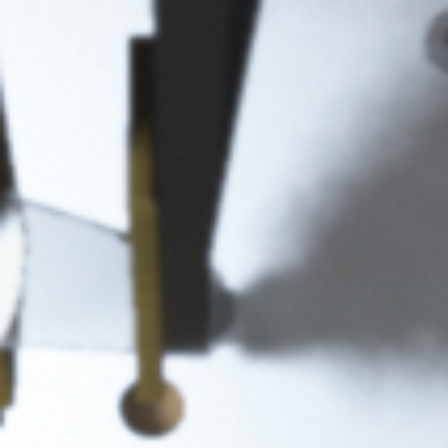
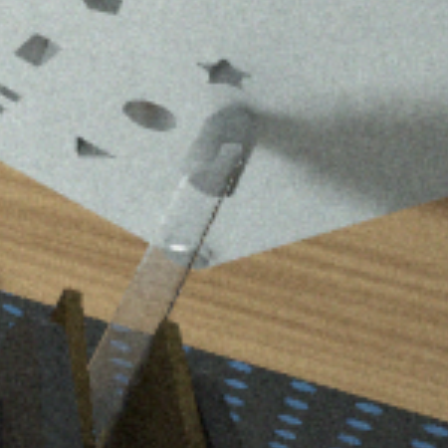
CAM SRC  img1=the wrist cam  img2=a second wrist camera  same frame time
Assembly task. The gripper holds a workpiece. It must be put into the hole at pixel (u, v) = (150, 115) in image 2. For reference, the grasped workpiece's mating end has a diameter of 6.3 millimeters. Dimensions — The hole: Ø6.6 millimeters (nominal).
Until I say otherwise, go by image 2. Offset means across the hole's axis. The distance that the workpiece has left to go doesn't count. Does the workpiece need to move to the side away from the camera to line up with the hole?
Yes
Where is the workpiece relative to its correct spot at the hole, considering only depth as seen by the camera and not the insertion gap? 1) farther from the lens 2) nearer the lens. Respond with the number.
2
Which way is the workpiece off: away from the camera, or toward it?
toward
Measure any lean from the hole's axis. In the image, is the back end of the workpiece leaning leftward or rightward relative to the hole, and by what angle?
Leftward, 8.1°
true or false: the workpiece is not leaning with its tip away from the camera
false
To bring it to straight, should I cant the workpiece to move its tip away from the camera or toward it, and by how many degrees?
Tip toward the camera, 3.4°
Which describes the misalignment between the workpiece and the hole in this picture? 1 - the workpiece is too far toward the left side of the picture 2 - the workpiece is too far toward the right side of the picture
2
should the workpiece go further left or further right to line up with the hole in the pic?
further left
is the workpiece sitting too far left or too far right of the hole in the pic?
too far right
